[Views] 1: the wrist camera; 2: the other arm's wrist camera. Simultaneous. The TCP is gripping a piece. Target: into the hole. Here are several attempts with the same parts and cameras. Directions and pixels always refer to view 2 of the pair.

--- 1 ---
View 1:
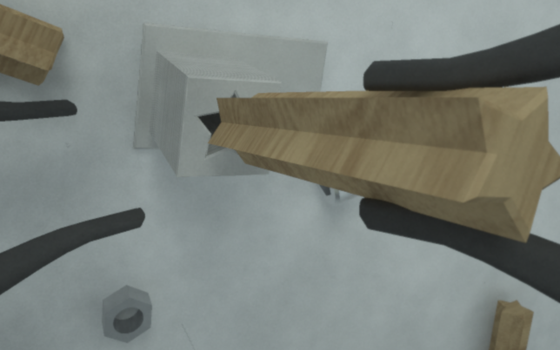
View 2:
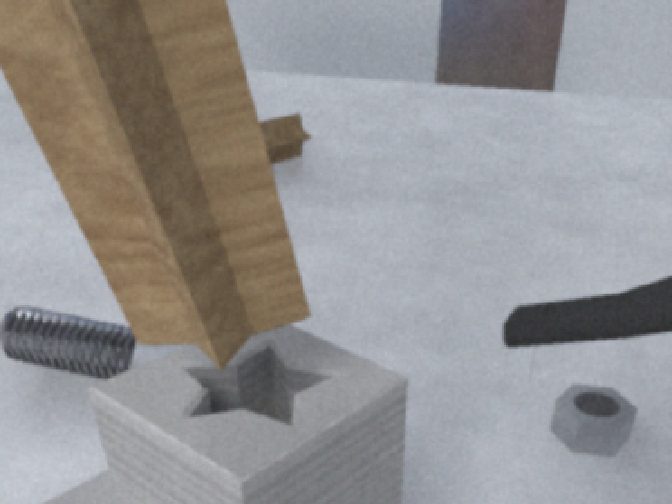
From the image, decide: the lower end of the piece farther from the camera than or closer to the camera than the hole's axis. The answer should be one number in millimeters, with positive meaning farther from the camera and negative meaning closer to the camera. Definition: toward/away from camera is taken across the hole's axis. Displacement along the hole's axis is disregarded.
-4.4
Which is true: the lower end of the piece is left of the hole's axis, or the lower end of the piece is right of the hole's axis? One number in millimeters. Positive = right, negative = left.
-2.6
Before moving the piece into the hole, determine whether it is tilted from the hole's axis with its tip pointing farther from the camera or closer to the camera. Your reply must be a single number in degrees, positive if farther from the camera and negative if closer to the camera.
7
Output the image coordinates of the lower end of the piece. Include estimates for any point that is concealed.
(229, 319)
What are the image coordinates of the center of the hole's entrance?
(253, 381)
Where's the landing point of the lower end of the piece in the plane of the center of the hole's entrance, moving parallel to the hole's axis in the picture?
(237, 398)

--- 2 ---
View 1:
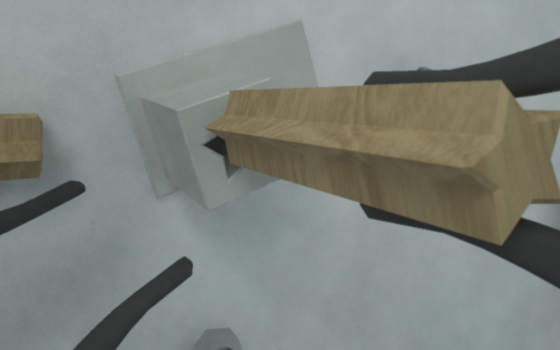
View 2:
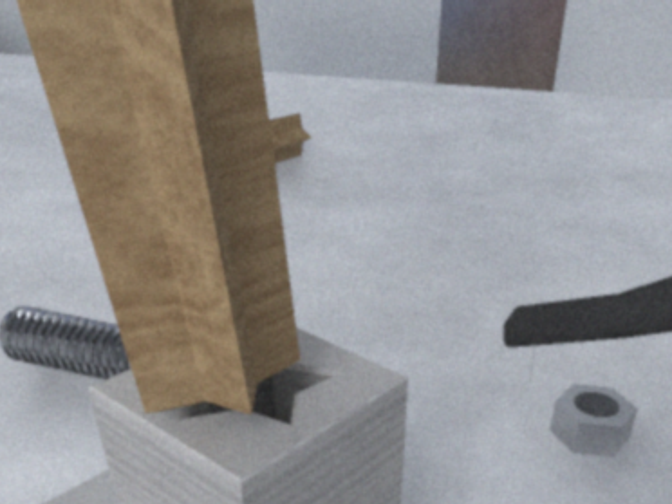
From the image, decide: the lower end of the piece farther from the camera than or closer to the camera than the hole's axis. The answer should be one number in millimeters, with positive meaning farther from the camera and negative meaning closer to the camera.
-3.7
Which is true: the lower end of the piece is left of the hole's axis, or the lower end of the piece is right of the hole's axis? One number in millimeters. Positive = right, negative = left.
-5.0
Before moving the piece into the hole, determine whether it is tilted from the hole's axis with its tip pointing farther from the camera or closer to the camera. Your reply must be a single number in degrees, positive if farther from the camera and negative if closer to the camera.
2
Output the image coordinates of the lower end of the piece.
(217, 378)
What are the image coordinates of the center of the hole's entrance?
(253, 381)
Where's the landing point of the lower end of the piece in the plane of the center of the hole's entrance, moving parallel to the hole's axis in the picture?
(220, 397)

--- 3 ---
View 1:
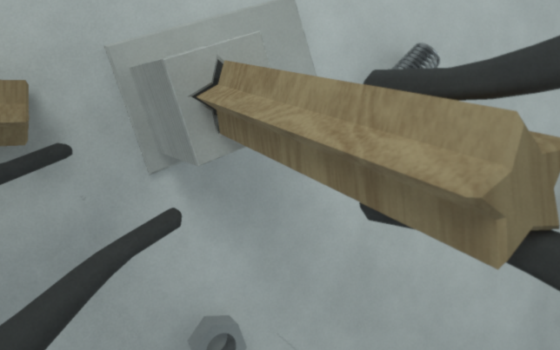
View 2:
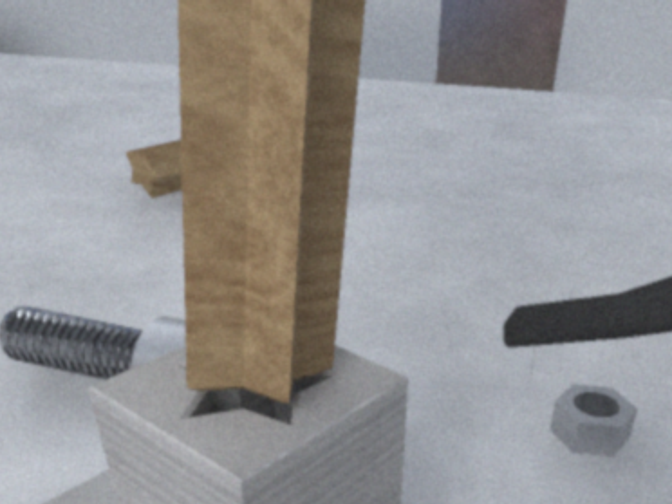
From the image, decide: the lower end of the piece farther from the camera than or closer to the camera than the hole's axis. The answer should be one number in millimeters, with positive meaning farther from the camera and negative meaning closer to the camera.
0.1
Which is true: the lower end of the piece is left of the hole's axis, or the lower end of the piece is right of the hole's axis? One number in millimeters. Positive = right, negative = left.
0.1
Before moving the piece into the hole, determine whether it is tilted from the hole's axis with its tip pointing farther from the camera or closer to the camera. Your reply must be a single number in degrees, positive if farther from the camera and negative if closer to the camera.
-5
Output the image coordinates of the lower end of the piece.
(254, 372)
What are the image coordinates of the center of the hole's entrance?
(253, 381)
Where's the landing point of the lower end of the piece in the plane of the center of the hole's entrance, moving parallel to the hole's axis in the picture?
(254, 380)

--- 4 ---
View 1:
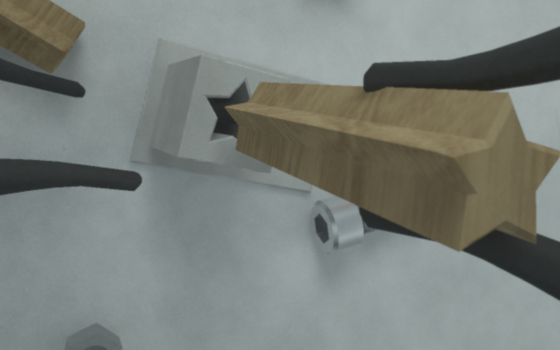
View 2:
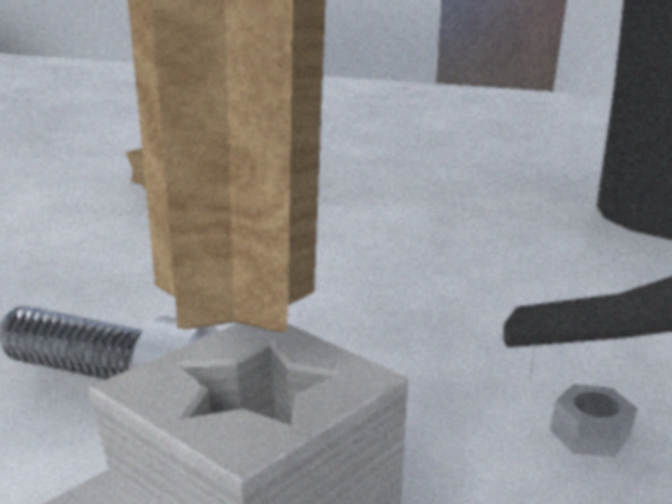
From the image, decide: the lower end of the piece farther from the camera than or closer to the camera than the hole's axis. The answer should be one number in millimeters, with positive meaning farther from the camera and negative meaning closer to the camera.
2.2
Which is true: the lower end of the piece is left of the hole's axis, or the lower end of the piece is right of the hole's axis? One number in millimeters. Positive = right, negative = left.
-1.5
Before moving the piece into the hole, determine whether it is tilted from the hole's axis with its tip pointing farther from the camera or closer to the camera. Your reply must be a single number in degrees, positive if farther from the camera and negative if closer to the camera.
-1
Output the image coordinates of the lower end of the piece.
(236, 305)
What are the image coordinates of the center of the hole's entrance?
(253, 381)
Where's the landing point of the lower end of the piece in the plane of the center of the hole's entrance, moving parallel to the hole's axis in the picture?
(243, 374)

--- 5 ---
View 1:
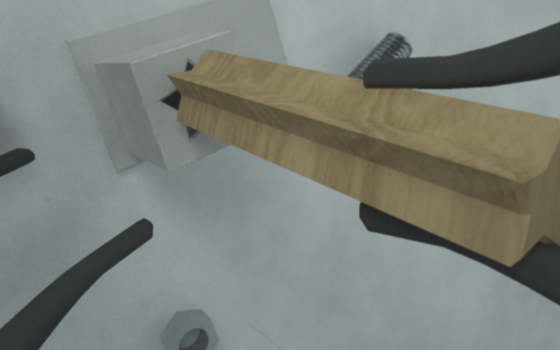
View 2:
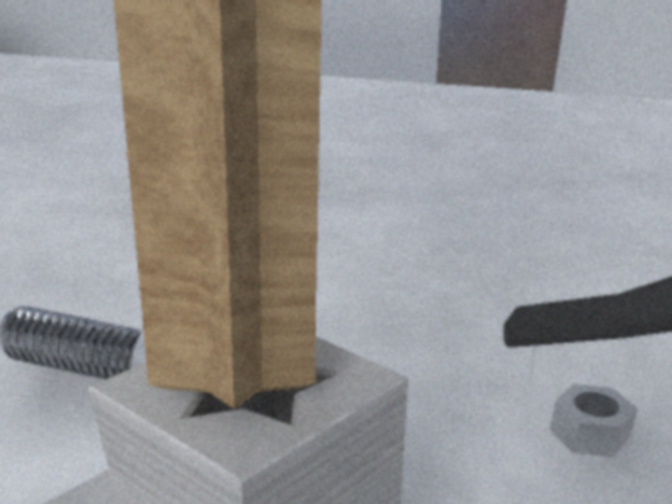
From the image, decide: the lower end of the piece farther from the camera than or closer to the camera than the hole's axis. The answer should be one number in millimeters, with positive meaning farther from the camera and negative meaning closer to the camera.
-2.4
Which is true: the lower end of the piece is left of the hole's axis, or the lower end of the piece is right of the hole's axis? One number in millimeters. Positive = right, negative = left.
-2.8
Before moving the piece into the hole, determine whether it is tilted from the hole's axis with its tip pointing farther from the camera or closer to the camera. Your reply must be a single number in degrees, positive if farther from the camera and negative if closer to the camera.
-10
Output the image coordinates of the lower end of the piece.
(234, 380)
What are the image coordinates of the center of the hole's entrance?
(253, 381)
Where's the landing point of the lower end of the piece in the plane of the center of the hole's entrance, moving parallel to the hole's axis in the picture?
(235, 391)
